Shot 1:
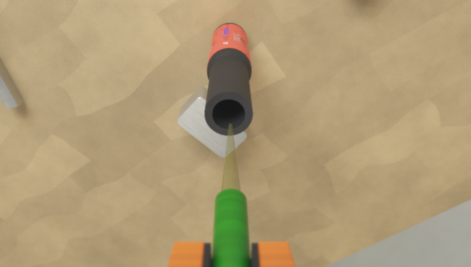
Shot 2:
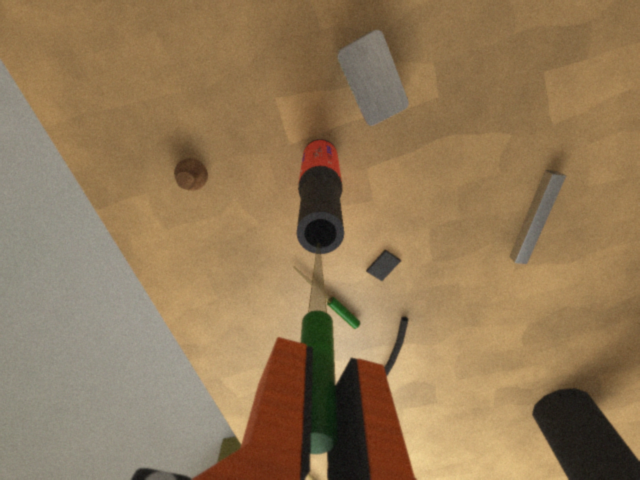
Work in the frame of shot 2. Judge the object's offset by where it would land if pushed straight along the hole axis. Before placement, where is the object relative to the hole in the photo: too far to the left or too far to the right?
It's too far to the left.
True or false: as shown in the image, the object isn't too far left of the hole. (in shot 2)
False
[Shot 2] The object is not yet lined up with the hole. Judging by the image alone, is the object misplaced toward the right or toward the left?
Toward the left
